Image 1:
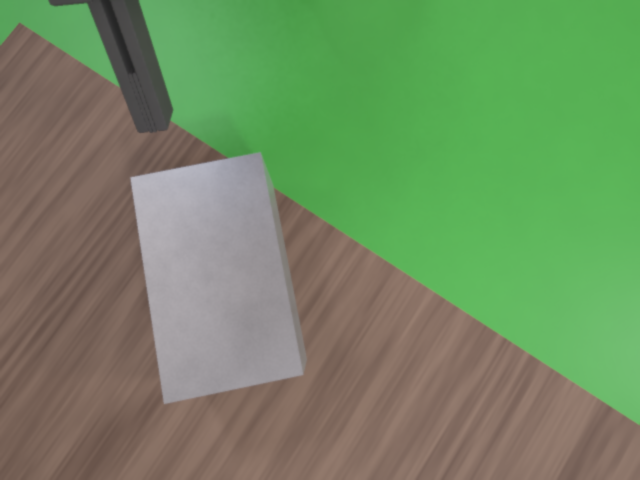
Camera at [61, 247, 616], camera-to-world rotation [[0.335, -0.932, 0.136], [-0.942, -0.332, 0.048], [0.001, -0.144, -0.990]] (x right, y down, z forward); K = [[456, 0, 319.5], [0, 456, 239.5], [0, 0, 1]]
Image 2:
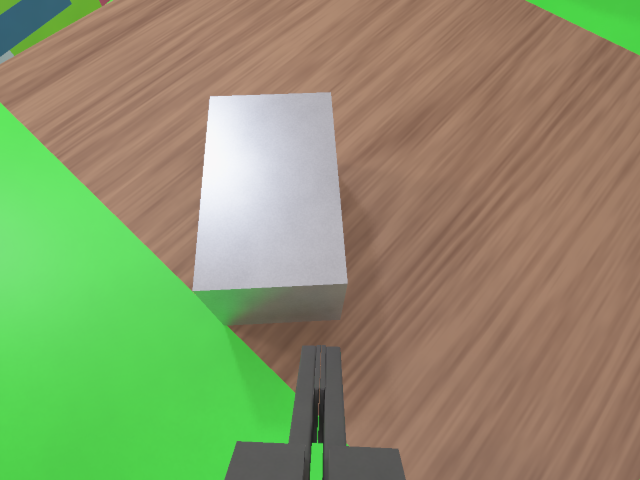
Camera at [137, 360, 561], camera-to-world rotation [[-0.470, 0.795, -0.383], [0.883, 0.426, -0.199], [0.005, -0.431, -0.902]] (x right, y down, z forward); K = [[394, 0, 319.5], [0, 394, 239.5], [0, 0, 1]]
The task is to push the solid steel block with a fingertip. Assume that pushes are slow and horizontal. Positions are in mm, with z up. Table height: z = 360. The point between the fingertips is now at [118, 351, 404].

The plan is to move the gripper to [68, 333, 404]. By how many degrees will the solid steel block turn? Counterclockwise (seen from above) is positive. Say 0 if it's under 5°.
15

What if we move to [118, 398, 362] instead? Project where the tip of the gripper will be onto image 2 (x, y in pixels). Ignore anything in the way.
[411, 431]

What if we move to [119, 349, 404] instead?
[315, 367]

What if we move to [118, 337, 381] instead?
[292, 360]
